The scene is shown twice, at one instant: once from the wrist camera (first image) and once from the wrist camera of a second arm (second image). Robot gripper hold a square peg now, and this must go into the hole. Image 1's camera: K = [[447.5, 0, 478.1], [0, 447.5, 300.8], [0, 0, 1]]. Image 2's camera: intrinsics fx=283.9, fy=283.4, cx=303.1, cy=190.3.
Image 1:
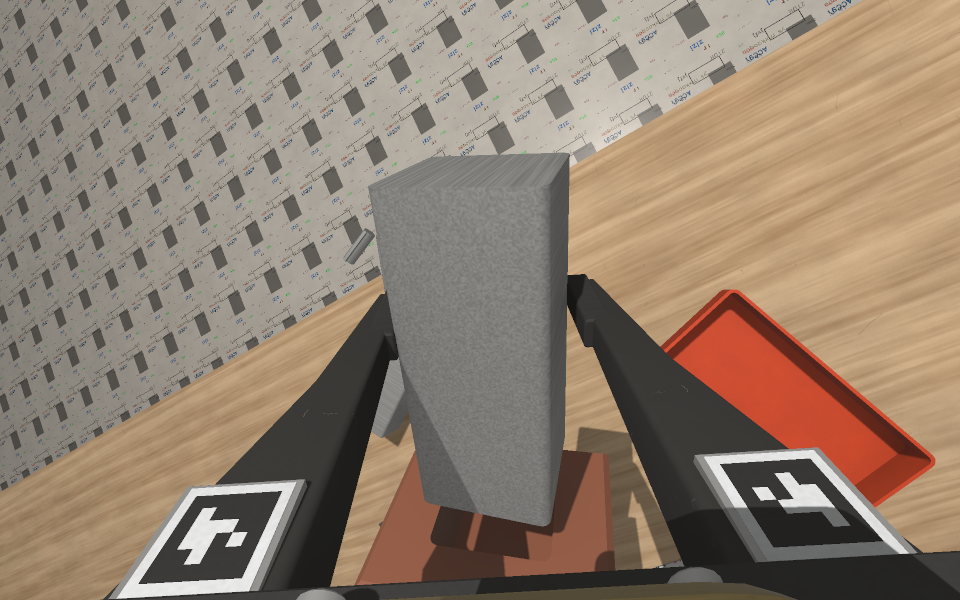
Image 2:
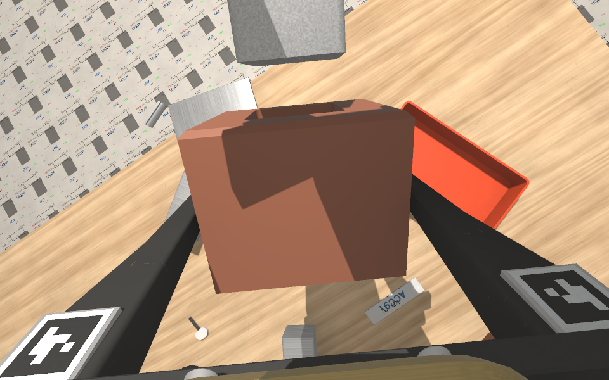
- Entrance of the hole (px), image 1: (498,500)
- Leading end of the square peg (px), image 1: (498,464)
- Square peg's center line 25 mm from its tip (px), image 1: (494,402)
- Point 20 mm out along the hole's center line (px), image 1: (494,458)
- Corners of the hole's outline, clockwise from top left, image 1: (458,453), (557,464), (550,562), (427,543)
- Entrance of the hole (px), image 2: (294,110)
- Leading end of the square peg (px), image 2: (294,60)
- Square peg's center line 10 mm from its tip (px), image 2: (291,32)
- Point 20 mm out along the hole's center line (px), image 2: (289,60)
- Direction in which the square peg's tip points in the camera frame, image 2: [0.09, 0.93, 0.37]
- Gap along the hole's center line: 0.0197 m
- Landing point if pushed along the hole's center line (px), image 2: (298,110)
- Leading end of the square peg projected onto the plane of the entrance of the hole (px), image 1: (501,506)

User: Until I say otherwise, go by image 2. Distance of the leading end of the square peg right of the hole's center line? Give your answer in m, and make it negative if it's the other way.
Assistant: 0.0017

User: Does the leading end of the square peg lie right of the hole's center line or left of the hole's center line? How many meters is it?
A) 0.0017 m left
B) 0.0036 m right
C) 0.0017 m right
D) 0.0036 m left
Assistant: C

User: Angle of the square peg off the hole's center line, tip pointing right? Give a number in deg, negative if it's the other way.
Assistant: 0

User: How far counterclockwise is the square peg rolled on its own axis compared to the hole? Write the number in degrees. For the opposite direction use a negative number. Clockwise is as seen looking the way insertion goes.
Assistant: -4

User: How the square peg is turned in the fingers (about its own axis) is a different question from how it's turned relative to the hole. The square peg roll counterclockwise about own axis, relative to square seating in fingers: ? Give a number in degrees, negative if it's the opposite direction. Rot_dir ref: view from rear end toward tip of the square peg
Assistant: -17

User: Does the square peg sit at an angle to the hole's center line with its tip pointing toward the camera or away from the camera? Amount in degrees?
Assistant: 0°

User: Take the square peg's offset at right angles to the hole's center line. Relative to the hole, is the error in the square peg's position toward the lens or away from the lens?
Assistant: Toward the lens

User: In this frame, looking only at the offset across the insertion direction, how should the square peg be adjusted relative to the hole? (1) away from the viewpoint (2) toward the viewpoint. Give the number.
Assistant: 1
